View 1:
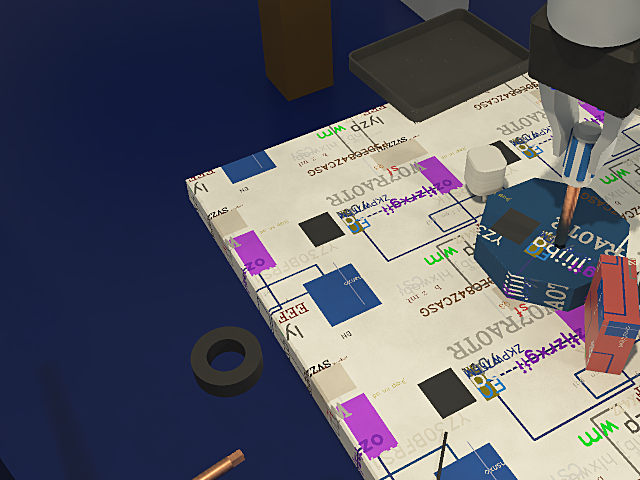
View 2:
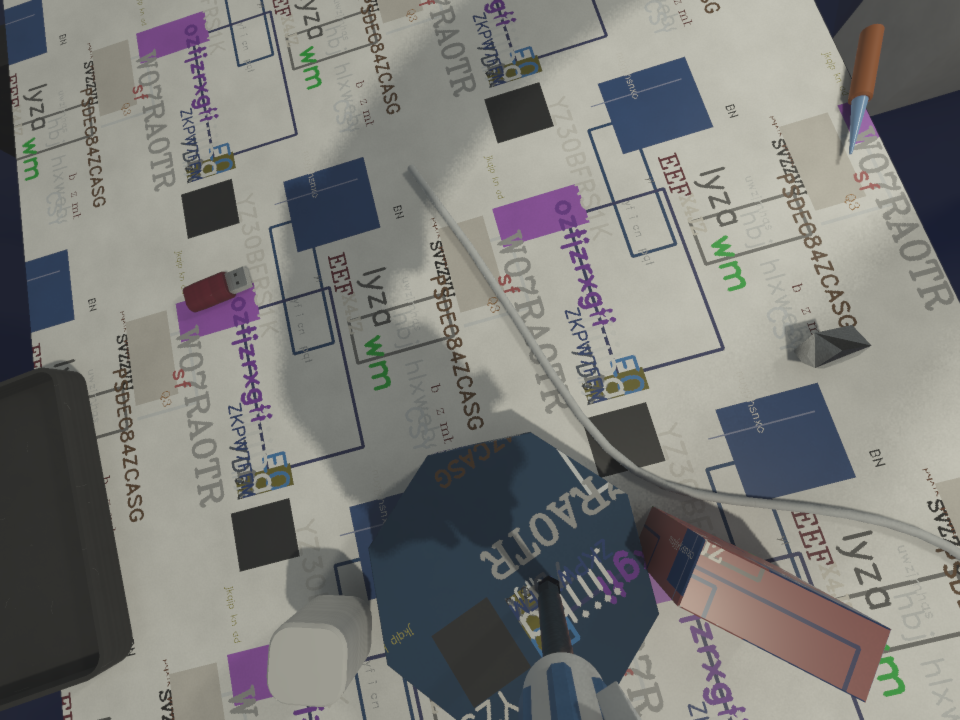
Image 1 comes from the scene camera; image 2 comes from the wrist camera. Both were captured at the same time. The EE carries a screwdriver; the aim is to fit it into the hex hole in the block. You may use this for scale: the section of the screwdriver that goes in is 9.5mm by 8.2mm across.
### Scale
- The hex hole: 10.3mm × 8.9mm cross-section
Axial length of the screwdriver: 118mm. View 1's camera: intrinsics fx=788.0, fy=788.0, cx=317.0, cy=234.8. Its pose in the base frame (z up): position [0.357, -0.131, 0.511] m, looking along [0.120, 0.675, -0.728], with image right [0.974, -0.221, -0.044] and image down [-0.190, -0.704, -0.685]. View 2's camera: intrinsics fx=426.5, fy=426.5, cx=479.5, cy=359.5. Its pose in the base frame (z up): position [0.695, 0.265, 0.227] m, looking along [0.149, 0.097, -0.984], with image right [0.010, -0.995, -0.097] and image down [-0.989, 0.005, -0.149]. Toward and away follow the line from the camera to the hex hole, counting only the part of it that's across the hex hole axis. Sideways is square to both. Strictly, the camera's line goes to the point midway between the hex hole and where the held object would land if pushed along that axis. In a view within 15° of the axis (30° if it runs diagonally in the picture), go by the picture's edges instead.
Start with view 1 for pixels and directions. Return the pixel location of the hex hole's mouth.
[560, 244]
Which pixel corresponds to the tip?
[559, 242]
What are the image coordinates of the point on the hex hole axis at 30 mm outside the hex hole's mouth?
[566, 219]
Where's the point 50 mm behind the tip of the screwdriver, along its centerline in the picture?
[571, 197]
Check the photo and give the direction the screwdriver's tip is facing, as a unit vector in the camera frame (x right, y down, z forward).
[0.05, 0.68, 0.73]
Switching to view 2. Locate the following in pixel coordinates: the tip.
[548, 591]
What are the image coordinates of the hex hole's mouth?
[549, 587]
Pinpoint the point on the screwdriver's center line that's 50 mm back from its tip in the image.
[558, 654]
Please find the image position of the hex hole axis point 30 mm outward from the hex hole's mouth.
[554, 619]
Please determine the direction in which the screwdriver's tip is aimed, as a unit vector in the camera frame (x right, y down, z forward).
[0.10, 0.15, 0.98]
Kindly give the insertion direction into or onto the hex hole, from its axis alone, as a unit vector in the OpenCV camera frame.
[0.10, 0.15, 0.98]
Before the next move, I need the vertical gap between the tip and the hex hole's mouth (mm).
2.9 mm
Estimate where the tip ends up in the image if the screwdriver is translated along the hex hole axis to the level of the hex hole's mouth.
[547, 589]
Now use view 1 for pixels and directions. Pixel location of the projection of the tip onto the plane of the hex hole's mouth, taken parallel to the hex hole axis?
[559, 244]
